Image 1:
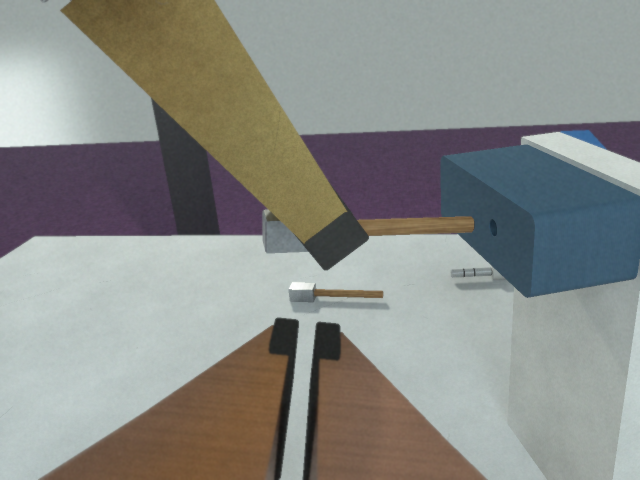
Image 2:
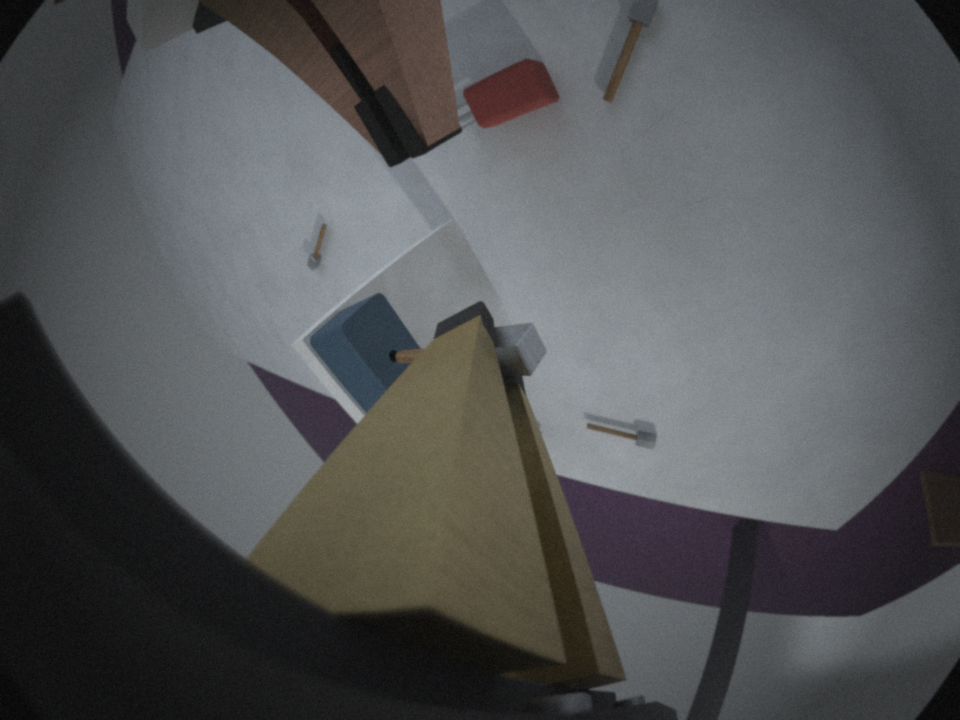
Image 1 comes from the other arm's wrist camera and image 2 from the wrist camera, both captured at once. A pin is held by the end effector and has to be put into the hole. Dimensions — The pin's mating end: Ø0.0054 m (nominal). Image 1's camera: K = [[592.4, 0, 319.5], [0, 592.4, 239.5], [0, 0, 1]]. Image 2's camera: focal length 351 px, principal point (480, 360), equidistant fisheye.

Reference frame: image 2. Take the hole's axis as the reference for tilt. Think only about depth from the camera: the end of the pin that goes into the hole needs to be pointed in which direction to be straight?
Toward the camera

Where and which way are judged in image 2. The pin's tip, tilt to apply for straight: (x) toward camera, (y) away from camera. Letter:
x

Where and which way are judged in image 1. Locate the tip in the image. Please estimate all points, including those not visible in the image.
(471, 224)

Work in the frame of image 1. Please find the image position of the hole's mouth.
(493, 228)

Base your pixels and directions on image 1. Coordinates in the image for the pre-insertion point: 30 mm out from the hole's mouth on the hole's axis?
(406, 241)

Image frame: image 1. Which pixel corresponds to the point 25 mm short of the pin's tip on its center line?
(398, 226)

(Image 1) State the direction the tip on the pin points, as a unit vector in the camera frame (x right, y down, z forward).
[0.98, -0.04, 0.18]

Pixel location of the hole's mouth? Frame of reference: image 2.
(394, 355)

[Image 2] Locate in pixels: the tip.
(400, 356)

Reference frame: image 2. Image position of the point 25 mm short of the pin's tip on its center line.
(436, 354)

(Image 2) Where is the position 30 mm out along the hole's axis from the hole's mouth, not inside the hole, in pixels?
(440, 346)

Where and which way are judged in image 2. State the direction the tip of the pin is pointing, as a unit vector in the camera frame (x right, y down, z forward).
[-0.70, 0.03, 0.72]

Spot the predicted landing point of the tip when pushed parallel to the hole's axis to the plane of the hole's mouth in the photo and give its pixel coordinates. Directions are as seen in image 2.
(390, 358)

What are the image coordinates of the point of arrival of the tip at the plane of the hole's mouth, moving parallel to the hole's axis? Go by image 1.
(493, 220)

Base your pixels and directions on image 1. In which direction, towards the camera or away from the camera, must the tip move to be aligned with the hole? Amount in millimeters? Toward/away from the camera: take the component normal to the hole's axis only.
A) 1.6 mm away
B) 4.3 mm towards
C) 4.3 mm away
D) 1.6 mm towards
A

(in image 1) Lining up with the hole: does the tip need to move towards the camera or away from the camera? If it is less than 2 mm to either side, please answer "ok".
ok
